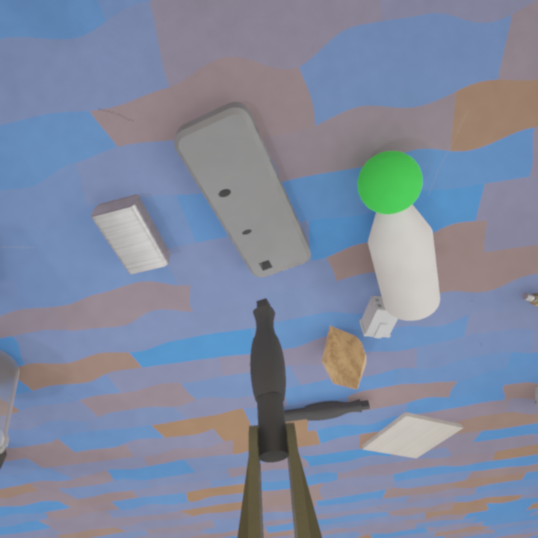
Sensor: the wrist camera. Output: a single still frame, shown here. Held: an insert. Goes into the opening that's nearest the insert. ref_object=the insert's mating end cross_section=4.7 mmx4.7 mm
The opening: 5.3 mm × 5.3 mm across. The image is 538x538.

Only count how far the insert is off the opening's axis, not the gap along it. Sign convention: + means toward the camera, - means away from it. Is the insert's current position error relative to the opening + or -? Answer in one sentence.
The error is -.
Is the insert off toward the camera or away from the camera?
away from the camera
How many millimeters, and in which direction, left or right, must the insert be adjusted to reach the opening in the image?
2.3 mm, right
